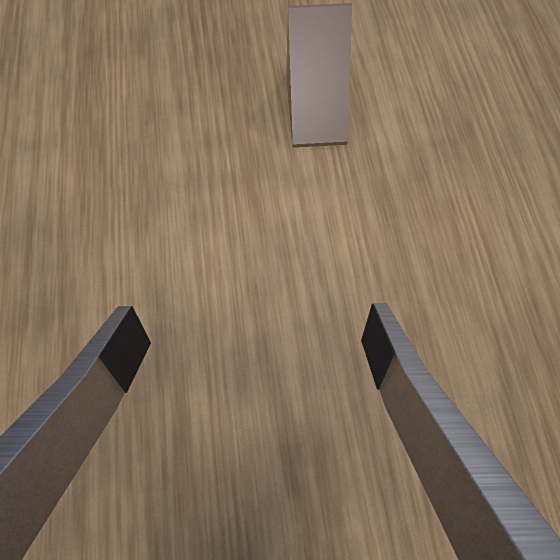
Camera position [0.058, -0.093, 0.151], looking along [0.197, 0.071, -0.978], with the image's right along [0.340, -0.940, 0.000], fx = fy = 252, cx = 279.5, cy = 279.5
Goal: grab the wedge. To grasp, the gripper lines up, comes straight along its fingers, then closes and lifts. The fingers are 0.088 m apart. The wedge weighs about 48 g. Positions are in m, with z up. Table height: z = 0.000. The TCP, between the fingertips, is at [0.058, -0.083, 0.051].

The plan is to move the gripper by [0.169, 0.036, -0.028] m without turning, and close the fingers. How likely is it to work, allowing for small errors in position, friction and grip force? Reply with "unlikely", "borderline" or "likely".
likely

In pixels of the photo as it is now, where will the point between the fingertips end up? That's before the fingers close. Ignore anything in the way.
[300, 56]

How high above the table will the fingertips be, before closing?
0.023 m

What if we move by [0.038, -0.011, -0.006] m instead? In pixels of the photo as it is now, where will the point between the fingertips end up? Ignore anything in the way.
[308, 251]

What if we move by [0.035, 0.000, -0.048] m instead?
[283, 271]

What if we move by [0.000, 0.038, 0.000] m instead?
[167, 292]

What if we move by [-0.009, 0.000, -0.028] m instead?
[252, 344]

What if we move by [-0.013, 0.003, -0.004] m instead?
[237, 353]

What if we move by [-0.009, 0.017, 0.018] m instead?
[188, 331]

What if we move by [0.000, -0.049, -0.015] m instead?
[362, 364]
